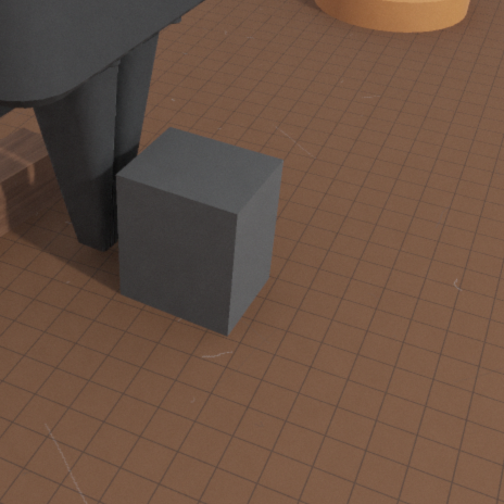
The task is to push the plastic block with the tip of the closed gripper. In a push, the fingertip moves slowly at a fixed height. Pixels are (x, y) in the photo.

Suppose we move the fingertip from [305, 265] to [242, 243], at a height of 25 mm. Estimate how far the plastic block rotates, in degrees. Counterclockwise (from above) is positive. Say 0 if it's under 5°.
0
